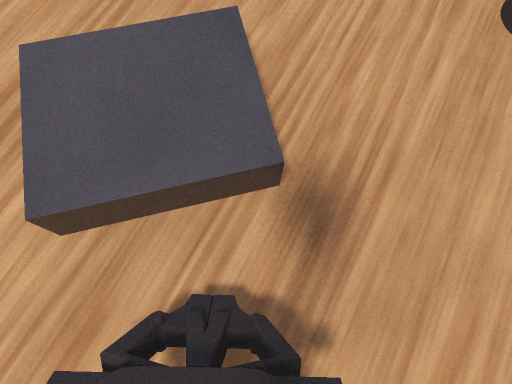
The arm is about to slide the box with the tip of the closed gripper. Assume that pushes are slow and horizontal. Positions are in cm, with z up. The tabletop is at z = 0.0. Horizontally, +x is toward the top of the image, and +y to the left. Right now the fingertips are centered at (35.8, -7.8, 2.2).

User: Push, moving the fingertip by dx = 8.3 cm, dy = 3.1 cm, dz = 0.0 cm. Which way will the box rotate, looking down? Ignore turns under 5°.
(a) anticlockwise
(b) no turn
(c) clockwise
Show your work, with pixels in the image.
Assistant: The push goes from (213, 303) to (162, 142).
In the image, it goes mostly up.
The center of mass is at (152, 116). Projected to the push's height, it's at (149, 111).
The push's line passes through the center of mass.
Pushing up, through the center of mass, slides it with almost no turn.
Answer: b

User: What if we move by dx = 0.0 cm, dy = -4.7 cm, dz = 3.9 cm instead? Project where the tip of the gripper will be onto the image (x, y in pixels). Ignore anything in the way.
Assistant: (331, 299)
